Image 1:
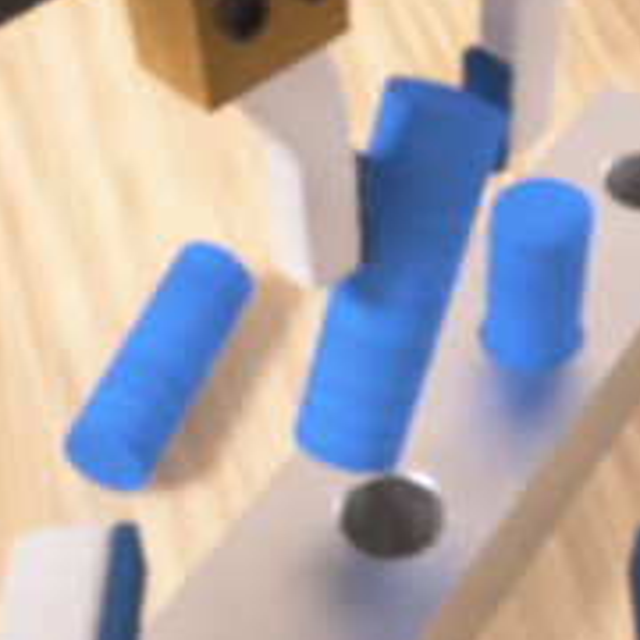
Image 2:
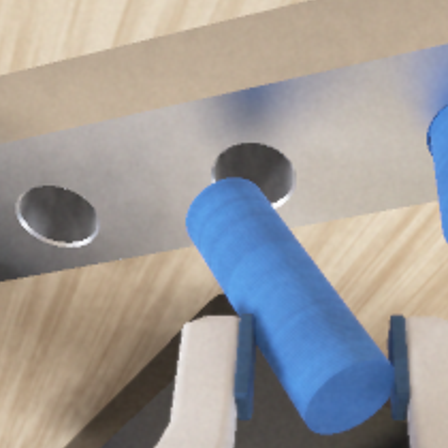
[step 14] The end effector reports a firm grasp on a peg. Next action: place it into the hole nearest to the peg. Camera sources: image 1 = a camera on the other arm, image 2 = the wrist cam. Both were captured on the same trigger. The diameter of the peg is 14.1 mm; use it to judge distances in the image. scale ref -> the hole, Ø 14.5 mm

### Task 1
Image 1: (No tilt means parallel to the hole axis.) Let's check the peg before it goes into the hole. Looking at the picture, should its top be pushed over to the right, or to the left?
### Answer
Left

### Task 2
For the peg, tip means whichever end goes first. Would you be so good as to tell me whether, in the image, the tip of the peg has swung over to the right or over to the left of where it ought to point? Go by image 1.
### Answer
It has swung 18.2° over to the left.

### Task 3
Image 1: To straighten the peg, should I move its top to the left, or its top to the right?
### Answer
Top to the left

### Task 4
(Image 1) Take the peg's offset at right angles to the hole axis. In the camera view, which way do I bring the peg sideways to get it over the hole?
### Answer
To the right

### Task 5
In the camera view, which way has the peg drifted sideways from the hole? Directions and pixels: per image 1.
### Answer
To the left

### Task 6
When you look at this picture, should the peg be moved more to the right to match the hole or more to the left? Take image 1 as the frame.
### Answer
right

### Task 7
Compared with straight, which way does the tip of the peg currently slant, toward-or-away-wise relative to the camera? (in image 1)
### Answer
Toward the camera

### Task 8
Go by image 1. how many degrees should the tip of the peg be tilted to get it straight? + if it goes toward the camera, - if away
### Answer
-21.1°

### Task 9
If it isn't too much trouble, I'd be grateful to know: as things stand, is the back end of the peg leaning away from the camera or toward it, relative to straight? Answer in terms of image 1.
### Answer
Away
